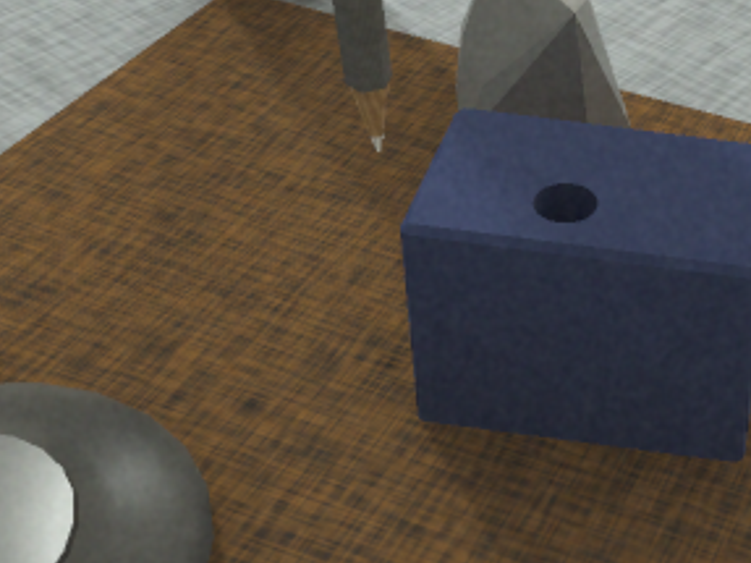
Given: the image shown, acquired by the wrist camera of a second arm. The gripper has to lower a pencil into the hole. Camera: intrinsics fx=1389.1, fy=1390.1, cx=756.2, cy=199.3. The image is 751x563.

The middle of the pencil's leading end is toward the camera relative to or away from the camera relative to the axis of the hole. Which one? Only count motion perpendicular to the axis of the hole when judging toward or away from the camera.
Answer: Toward

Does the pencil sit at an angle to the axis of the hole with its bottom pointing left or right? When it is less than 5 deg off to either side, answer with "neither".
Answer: neither

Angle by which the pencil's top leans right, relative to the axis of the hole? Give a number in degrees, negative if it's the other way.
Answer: -1.5

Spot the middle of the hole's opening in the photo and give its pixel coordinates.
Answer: (565, 202)

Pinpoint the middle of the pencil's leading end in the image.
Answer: (378, 150)

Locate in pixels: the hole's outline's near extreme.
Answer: (568, 222)

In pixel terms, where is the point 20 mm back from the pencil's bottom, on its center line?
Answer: (367, 67)

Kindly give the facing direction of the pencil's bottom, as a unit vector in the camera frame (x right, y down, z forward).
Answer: [-0.06, 0.76, 0.64]

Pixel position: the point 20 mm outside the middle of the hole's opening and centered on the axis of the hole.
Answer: (565, 131)

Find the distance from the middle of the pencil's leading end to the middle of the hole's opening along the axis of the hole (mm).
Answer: 32.5

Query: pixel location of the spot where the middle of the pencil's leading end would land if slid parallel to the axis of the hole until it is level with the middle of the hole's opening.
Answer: (391, 274)
